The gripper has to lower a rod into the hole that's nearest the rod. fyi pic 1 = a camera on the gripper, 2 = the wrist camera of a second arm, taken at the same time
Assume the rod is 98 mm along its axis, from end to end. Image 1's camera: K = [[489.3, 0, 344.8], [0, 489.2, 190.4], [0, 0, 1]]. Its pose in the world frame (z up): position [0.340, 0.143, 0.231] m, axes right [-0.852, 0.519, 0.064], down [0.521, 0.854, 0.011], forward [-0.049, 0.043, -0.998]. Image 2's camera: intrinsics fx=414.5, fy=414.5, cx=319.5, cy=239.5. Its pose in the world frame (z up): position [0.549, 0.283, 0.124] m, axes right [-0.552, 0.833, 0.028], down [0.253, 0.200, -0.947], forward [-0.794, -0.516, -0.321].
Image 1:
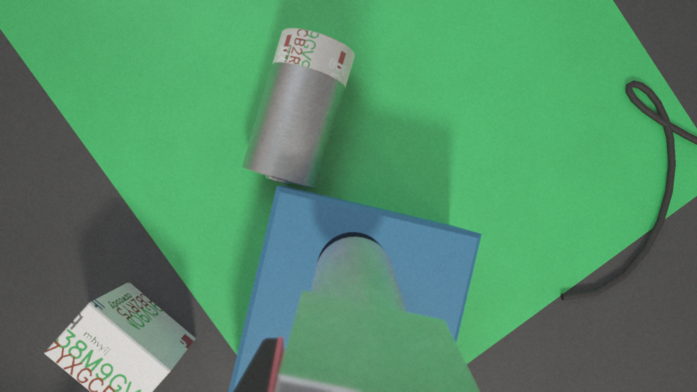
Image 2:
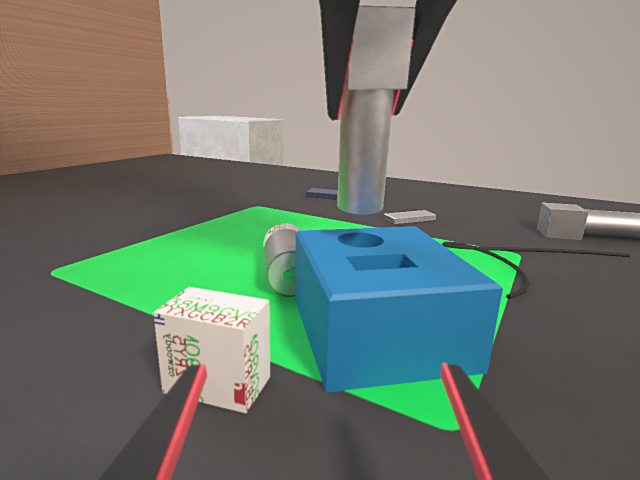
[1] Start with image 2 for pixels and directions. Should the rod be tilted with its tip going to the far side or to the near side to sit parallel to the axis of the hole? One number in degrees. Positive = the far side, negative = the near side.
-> -8
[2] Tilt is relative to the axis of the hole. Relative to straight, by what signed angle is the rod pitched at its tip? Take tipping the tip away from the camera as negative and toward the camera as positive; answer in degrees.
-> -8°
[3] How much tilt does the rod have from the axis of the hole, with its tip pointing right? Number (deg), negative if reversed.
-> 0
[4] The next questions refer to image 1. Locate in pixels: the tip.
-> x=354, y=275
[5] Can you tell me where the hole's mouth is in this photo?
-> x=352, y=268
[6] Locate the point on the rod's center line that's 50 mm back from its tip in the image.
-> x=356, y=340
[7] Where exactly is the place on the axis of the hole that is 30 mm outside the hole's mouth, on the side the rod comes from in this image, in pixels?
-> x=360, y=284
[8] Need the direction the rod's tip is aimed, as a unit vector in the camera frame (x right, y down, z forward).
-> [0.01, -0.13, 0.99]
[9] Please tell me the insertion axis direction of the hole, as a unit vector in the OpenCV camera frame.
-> [-0.06, -0.01, 1.00]
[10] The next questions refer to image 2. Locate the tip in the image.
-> x=360, y=205
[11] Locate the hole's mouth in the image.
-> x=360, y=239
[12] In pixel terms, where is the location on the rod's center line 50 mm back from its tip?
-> x=365, y=115
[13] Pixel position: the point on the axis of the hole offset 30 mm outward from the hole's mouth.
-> x=363, y=188
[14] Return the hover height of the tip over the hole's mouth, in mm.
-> 20 mm
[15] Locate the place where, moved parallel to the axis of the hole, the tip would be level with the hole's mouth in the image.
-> x=358, y=239
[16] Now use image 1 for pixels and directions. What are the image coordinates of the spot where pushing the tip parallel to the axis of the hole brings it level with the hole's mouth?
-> x=350, y=265
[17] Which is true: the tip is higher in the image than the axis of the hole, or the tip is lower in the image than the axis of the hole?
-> higher
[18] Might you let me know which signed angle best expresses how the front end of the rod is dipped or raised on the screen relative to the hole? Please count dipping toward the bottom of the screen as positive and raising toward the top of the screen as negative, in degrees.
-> -7°
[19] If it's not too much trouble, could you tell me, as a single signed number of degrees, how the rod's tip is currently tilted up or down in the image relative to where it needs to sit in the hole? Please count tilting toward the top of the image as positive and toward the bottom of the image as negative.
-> +7°
